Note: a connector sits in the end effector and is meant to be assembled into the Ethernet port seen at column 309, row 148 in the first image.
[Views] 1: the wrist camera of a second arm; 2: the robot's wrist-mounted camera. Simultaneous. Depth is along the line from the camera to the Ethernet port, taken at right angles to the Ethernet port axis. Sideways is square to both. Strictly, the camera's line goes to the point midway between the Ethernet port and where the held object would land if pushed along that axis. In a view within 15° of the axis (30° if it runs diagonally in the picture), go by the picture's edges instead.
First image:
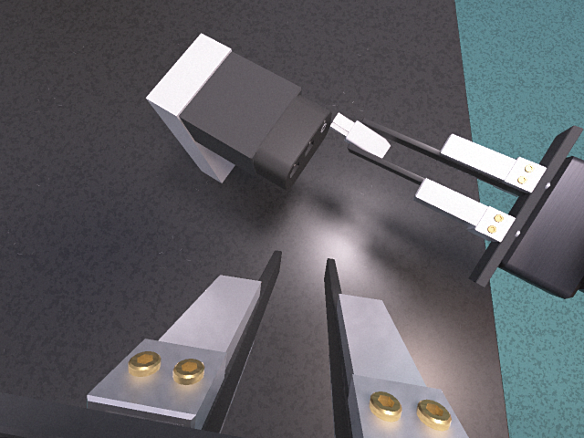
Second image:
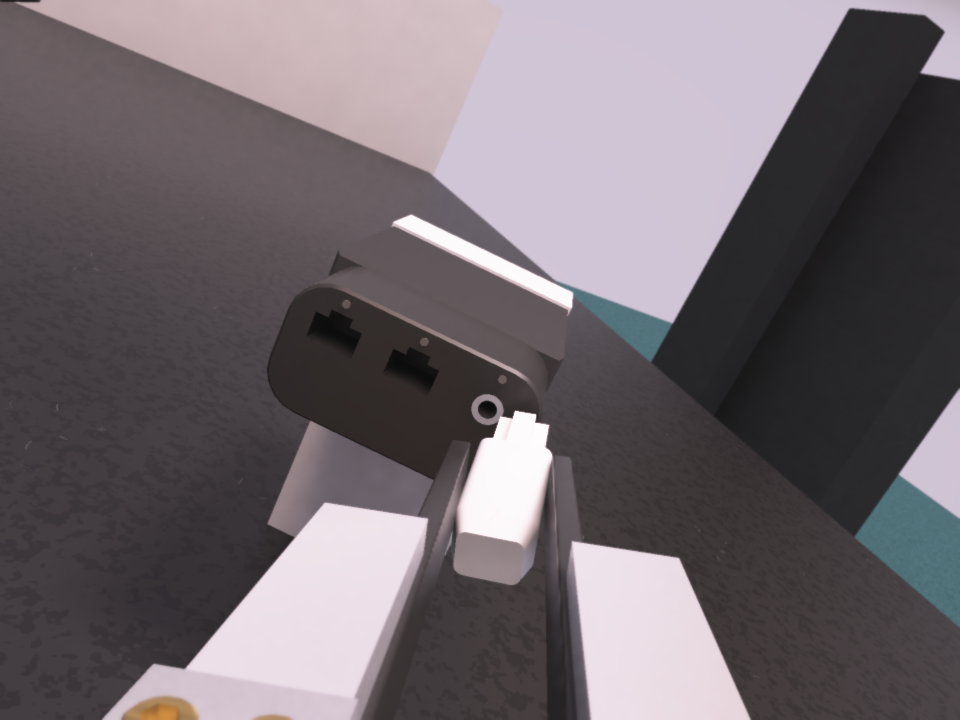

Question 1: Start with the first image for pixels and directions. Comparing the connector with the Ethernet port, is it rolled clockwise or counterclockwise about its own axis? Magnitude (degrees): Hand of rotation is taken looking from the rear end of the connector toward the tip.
18° counterclockwise

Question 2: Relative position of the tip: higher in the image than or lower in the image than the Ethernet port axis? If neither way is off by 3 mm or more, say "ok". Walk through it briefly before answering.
Tip at (333, 120), Ethernet port at (309, 148)
Gap along the axis ≈ 3.5 mm
Pushed straight in, it lands at (330, 118)
Its miss has a component of 36.6 px up in the image
Scale that way ≈ 1.35 px/mm
Offset = 36.6 / 1.35 = 27.1 mm
=> Higher

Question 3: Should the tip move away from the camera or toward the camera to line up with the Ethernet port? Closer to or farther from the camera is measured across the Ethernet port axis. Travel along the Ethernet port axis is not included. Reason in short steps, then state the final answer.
The first image: tip at (333, 120), Ethernet port at (309, 148)
The second image: tip at (523, 432), Ethernet port at (410, 372)
Let g be the gap along the axis, d the offset away from the first image's camera, and s the offset downward in the first image
s ≈ -27.1 mm
In the first image it looks 6.3 mm out along the axis: 0.97 g + 0.23 d + 0.01 s = 6.3
In the second image it looks 30.0 mm across the axis (right is positive): 0.64 d - 0.77 s = 30.0
Solving: g = 3.4 mm, d = 14.3 mm
=> Toward

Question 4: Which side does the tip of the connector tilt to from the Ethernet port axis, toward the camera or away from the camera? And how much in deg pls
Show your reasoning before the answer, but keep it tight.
If it were straight, the connector would be seen about 78° from end-on
It's seen about 87° from end-on
Its rear end leans 87 - 78 = 9° away from the camera, so its tip points toward the camera
=> 9° toward
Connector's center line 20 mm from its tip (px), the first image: (355, 134)
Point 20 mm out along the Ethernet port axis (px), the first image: (332, 161)
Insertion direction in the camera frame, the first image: [-0.84, -0.51, 0.16]
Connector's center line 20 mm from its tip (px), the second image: (510, 478)
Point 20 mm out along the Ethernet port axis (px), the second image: (390, 398)
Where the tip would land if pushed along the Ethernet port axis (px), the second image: (524, 427)
